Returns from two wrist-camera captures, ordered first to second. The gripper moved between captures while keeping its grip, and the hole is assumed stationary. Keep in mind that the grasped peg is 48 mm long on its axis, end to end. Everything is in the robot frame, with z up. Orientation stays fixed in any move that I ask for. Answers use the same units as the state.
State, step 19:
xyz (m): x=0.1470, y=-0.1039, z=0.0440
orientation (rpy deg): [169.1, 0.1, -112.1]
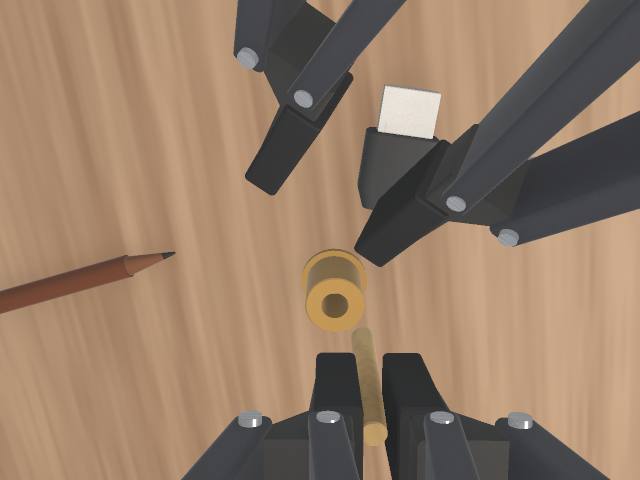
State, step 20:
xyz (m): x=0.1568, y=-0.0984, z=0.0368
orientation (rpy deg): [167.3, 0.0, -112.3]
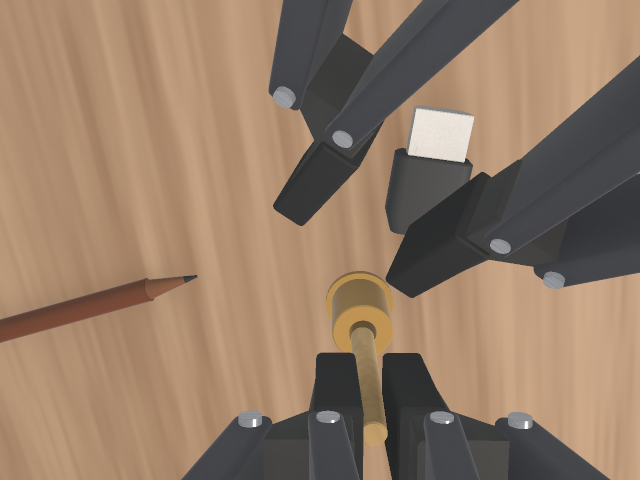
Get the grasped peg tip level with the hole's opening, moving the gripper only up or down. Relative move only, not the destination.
x=0.0000, y=0.0000, z=-0.0025
